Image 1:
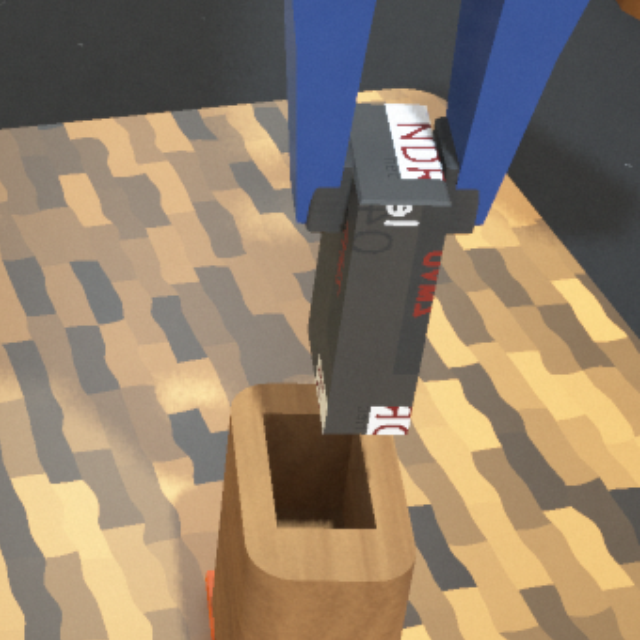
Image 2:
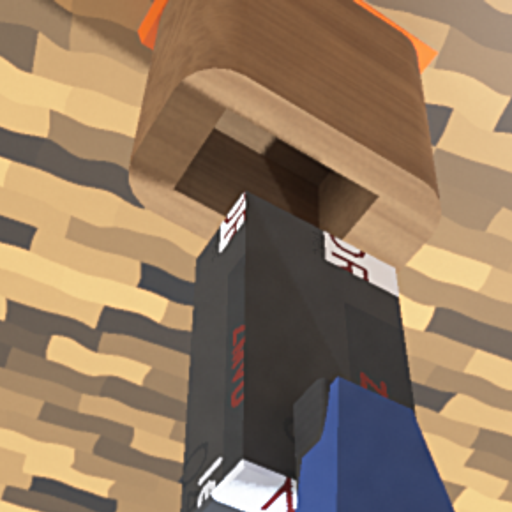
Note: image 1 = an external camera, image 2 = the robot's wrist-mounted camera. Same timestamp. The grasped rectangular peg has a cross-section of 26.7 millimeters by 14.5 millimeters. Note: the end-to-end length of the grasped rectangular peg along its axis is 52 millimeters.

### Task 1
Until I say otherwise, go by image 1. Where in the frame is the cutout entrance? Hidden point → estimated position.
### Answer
(317, 469)
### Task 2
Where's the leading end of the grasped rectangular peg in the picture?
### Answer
(355, 382)
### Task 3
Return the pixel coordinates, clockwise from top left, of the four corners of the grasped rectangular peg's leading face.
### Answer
(310, 333), (383, 334), (403, 435), (325, 433)
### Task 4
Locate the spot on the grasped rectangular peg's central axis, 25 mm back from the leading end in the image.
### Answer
(373, 276)
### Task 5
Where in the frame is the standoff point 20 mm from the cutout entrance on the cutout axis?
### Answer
(328, 388)
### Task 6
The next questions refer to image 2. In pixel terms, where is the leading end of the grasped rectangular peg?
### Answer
(295, 261)
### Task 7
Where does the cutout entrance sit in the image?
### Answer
(276, 192)
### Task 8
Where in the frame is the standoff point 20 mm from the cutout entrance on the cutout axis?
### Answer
(273, 265)
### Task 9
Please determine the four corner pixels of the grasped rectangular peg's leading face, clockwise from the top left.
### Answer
(247, 192), (389, 267), (339, 323), (200, 256)
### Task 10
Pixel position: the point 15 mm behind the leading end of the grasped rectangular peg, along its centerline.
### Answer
(298, 327)
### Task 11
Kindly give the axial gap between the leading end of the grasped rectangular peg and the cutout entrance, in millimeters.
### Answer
23 mm
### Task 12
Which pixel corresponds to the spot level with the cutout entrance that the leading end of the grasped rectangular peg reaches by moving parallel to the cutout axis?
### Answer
(296, 177)
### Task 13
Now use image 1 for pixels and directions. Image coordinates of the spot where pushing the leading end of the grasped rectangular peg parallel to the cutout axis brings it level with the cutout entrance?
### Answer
(342, 474)
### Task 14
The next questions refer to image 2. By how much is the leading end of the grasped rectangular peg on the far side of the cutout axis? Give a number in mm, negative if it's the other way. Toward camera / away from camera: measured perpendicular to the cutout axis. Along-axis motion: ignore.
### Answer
-3
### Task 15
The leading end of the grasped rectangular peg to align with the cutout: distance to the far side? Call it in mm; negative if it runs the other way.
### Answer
3
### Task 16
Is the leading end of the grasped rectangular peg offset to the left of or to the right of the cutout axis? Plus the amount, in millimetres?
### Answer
right, 3 mm
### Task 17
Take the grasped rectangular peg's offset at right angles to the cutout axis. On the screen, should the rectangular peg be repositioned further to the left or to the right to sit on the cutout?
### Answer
It should be repositioned further to the left.
